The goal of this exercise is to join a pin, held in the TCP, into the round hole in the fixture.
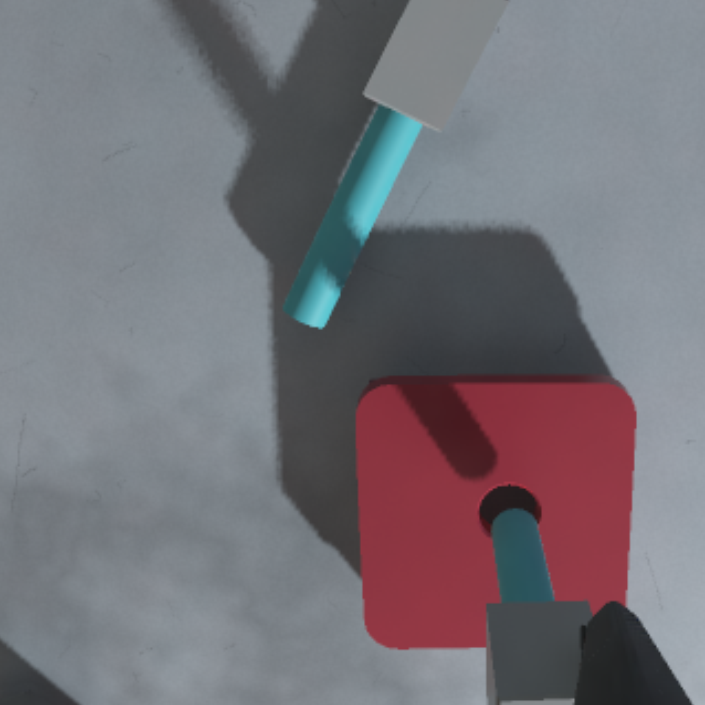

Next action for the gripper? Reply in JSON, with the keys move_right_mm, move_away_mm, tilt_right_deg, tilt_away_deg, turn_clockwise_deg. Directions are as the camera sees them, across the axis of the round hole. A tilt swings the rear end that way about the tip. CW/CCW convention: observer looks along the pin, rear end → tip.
{"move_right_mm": -0.5, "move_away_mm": -0.6, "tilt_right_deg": 0, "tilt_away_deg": 0, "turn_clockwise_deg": 0}

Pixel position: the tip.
(514,530)

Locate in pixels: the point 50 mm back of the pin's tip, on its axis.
(541,674)

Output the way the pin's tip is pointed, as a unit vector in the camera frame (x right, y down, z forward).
[-0.12, -0.30, 0.95]

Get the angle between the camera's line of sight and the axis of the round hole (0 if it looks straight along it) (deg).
24°

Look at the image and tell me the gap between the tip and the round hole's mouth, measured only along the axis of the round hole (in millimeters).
6.7 mm

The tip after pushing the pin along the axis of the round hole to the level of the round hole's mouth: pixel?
(511,515)

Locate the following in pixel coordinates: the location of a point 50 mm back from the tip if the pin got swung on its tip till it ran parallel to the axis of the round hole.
(541,674)
